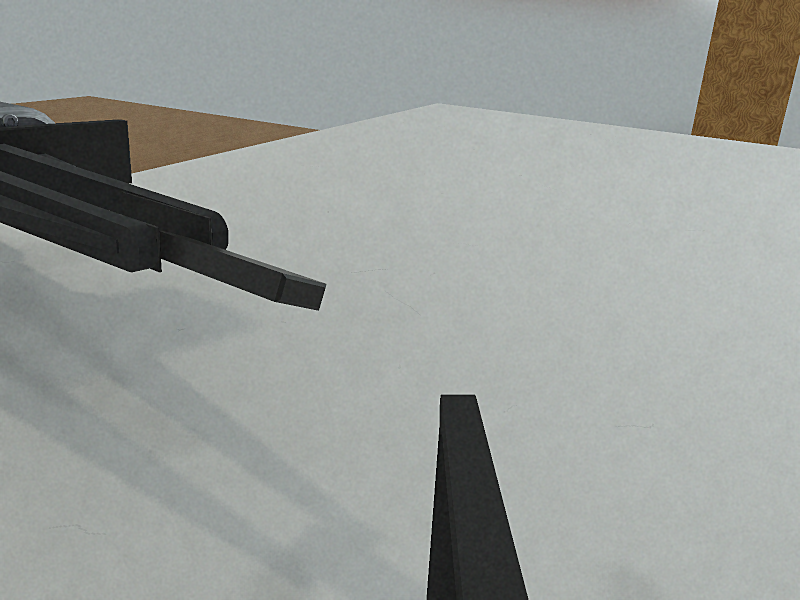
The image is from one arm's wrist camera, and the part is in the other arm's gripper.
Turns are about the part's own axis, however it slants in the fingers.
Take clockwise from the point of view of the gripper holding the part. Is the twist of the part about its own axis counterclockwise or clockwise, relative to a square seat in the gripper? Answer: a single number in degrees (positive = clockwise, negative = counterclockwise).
-22
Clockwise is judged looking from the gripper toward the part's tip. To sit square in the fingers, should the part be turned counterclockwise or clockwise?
Clockwise
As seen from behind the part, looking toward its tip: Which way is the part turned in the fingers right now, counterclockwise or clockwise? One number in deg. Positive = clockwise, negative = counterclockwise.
-22
